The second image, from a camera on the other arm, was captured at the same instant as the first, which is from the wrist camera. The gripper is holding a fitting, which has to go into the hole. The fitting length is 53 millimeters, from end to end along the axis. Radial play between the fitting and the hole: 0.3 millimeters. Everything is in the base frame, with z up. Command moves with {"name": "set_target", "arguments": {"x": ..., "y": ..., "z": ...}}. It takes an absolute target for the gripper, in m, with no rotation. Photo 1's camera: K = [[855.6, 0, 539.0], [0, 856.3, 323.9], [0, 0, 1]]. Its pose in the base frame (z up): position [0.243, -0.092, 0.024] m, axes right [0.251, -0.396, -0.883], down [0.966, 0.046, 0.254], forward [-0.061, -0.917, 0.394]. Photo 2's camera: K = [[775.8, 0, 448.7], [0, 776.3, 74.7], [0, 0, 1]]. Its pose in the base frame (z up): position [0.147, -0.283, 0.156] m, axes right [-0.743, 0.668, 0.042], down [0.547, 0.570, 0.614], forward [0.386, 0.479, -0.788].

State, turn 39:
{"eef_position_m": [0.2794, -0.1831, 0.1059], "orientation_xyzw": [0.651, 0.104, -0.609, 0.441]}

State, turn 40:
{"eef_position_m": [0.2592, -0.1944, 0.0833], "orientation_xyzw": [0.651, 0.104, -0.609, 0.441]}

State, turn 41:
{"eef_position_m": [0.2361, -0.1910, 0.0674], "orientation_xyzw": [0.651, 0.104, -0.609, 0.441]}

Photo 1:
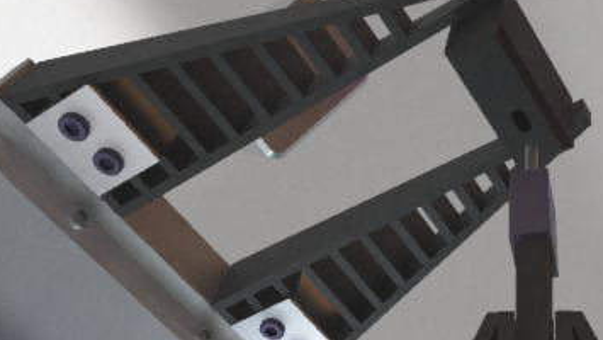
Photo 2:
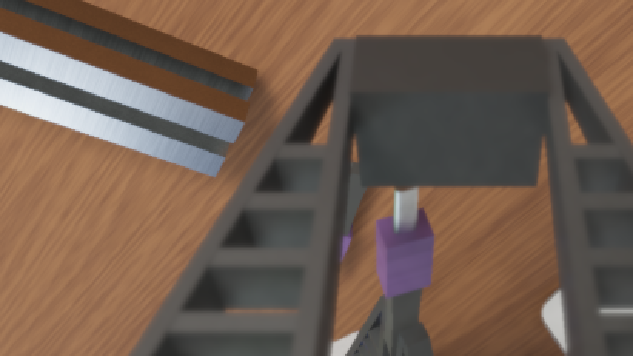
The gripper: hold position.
{"name": "set_target", "arguments": {"x": 0.2361, "y": -0.1910, "z": 0.0674}}
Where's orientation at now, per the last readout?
[0.651, 0.104, -0.609, 0.441]
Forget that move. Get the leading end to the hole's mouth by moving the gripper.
{"name": "set_target", "arguments": {"x": 0.2298, "y": -0.1931, "z": 0.0687}}
